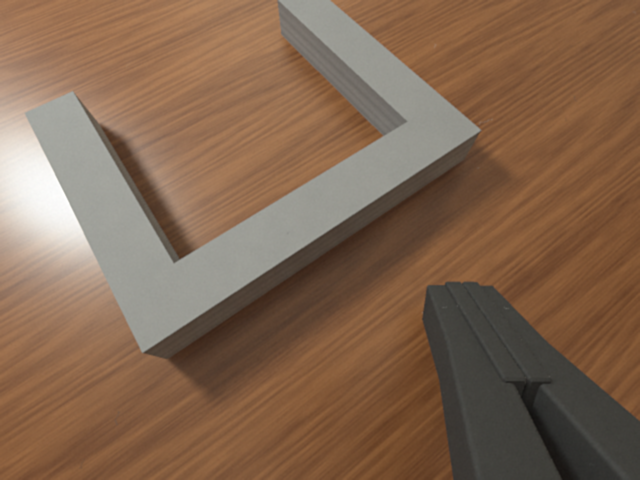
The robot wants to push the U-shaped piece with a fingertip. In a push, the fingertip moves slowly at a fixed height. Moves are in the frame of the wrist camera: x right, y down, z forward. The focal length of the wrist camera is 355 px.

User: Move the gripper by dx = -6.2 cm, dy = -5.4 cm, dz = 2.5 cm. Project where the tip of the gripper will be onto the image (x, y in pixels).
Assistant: [266, 149]

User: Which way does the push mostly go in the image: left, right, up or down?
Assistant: left

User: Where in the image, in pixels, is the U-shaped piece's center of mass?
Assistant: [271, 159]

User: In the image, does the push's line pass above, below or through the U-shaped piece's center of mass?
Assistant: Through it

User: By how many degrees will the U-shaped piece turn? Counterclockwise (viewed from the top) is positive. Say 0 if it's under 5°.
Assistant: 0

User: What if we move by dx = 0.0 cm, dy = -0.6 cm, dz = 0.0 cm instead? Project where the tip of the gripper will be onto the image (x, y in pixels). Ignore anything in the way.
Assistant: [457, 284]
